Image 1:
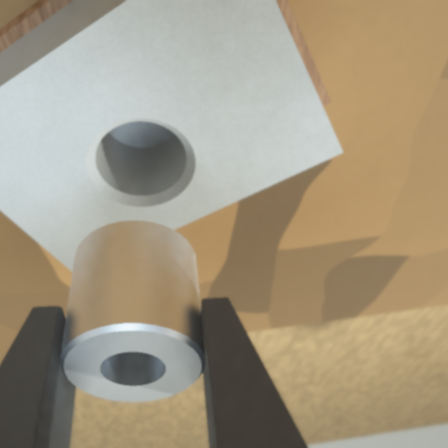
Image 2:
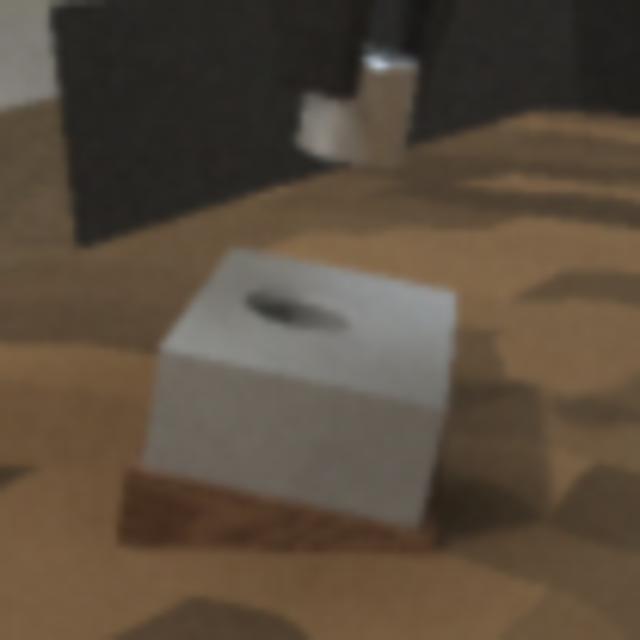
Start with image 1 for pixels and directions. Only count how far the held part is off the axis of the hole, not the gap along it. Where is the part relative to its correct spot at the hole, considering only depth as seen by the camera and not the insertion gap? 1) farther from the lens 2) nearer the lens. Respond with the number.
2
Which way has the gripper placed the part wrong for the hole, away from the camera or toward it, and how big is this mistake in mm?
Toward the camera, 4.9 mm.
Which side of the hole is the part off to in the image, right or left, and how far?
Left, 0.7 mm
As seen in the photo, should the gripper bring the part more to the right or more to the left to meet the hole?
It should bring it more to the right.
